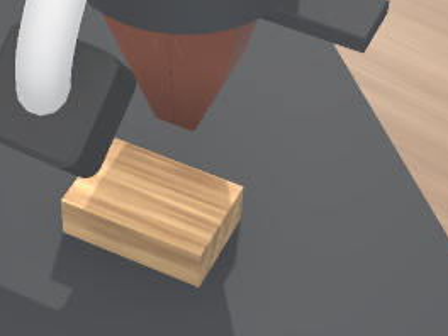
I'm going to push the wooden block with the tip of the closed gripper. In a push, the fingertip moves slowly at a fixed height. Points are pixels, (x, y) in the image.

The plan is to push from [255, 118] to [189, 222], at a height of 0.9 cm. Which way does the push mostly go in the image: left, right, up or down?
down

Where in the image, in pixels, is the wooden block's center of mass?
[152, 209]

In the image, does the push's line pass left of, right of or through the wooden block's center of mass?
Right of it

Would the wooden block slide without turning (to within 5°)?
No.
